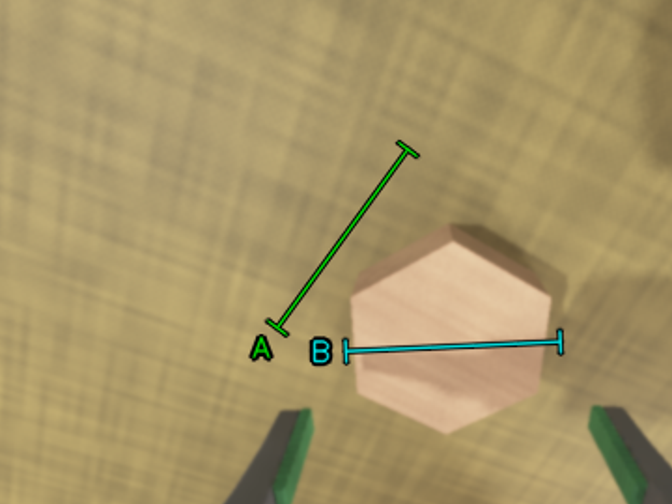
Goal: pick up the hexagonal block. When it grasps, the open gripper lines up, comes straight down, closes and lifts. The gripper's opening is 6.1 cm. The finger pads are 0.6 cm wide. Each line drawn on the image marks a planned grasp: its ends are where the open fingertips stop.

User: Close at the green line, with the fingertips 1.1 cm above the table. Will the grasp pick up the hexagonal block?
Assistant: No.
